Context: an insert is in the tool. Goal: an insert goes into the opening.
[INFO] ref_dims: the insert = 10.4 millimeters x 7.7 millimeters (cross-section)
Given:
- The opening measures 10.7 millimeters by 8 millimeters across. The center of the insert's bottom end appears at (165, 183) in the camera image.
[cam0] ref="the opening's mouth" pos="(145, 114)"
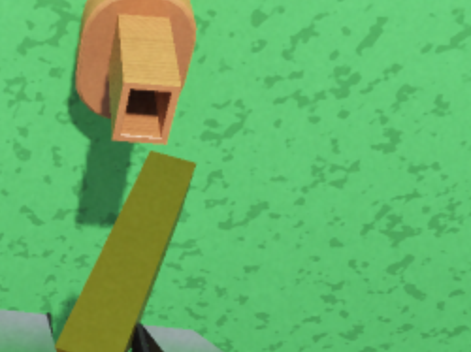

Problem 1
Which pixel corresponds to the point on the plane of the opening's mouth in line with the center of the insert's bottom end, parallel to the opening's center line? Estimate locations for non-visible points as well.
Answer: (153, 86)
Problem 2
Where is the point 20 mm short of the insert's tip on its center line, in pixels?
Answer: (137, 248)
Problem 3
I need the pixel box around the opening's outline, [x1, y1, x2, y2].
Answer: [120, 89, 171, 138]
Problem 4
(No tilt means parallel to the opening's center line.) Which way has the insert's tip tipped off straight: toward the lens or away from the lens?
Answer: Away from the lens, by 12°.
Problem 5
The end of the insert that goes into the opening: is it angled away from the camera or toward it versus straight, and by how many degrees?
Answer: Away from the camera, 12°
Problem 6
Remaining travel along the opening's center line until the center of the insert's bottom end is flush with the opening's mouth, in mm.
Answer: 29.3 mm
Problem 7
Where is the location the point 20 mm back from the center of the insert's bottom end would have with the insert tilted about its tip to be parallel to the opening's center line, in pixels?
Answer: (176, 267)
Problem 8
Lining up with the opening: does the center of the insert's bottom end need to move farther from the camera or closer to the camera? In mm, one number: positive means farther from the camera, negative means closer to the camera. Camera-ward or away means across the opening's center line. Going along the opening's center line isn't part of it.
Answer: 6.0
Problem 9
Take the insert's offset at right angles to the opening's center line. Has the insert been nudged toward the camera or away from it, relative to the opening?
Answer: Toward it
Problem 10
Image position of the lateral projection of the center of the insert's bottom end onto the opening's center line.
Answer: (156, 211)
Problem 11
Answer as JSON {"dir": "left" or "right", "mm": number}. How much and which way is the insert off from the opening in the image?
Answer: {"dir": "right", "mm": 2.1}
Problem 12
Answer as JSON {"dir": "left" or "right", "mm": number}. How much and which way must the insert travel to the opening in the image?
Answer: {"dir": "left", "mm": 2.1}
